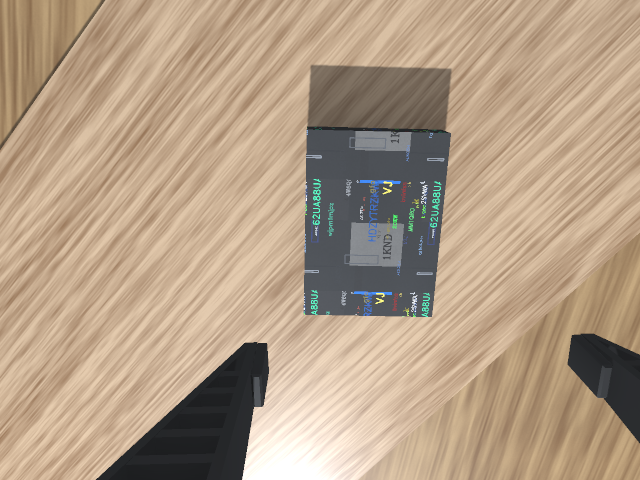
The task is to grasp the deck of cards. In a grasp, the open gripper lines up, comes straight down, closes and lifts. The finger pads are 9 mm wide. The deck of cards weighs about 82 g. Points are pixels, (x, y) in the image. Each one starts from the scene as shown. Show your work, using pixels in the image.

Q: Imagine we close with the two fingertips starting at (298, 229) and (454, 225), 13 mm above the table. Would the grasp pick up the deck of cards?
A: Way in: clear.
The fingers overlap it by 5 mm from their tips.
Width at the pads: 63 mm
Once gripped, the pads press on it head-on.
Weight: about 82 g
Center of mass: (371, 223), 1 mm horizontally from the middle of where it's gripped
The pads can hold that.
Answer: Yes

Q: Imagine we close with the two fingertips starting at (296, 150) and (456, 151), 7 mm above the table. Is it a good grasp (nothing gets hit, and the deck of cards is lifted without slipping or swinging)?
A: Way in: clear.
The fingers overlap it by 11 mm from their tips.
Width at the pads: 63 mm
Once gripped, the pads press on it head-on.
Weight: about 82 g
Center of mass: (371, 223), 35 mm horizontally from the middle of where it's gripped
The pads can hold that.
Answer: Yes.

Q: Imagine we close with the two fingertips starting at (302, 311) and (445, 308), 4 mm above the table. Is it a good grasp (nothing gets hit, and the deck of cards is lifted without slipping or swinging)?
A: Way in: clear.
The fingers overlap it by 14 mm from their tips.
They only catch its edge, so the first finger pushes it aside.
Answer: No.

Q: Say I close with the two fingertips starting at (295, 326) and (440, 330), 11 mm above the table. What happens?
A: Way in: clear.
Between the pads: nothing. They close 6 mm to the side of it.
Answer: The fingers miss it, and close on air.

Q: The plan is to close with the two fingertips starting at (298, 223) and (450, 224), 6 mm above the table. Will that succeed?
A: Way in: clear.
The fingers overlap it by 12 mm from their tips.
Width at the pads: 63 mm
Once gripped, the pads press on it head-on.
Weight: about 82 g
Center of mass: (371, 223), 1 mm horizontally from the middle of where it's gripped
The pads can hold that.
Answer: Yes
